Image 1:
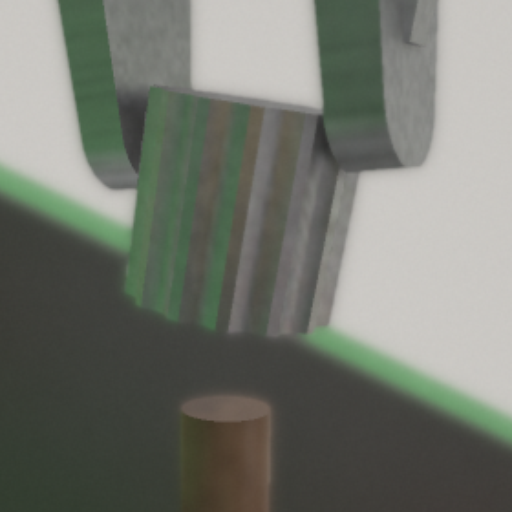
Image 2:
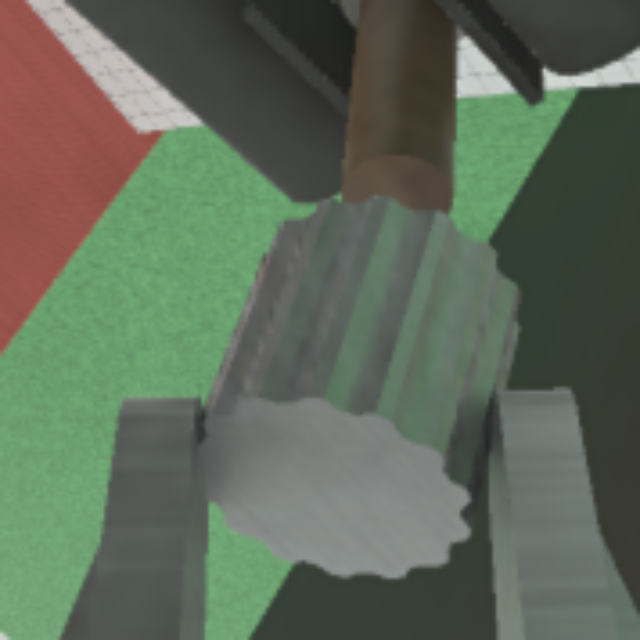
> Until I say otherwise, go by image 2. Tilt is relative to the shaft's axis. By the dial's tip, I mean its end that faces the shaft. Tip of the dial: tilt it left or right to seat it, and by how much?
Left by 10.1°
